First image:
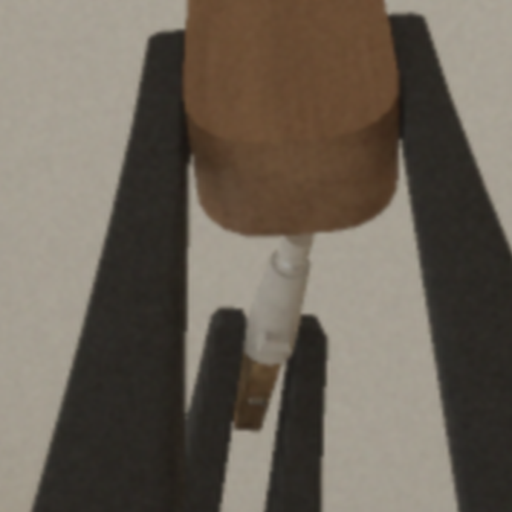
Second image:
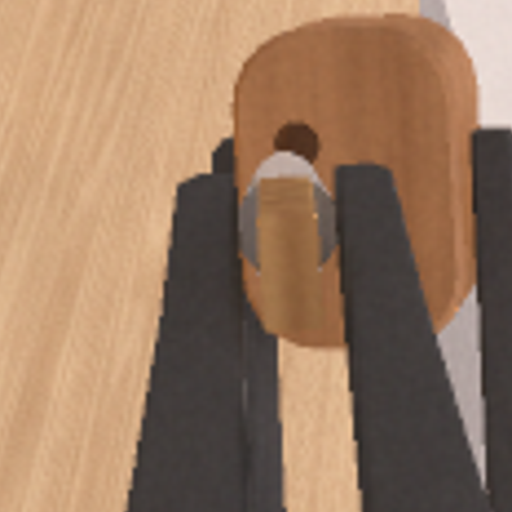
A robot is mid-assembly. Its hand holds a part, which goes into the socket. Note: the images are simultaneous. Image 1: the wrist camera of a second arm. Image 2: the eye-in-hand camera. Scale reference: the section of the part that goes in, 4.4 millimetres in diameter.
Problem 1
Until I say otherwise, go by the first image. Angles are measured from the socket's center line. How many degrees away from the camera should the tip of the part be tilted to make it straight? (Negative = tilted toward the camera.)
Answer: -2°
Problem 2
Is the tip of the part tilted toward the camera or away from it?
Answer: away
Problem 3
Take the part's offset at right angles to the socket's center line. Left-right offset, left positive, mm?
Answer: 5.4 mm
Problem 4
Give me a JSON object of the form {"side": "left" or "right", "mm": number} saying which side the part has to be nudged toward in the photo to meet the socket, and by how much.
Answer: {"side": "right", "mm": 5.4}
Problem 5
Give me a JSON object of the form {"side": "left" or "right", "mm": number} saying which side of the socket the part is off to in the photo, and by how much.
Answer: {"side": "left", "mm": 5.4}
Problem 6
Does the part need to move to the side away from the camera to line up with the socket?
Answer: No
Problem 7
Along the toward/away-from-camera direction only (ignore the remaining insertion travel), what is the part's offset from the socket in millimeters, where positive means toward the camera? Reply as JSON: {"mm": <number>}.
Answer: {"mm": -1.0}
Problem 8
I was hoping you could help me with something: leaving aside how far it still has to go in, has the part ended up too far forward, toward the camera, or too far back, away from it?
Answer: back
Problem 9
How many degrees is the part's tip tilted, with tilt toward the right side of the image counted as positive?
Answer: 15°
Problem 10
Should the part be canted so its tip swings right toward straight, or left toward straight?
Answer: Left
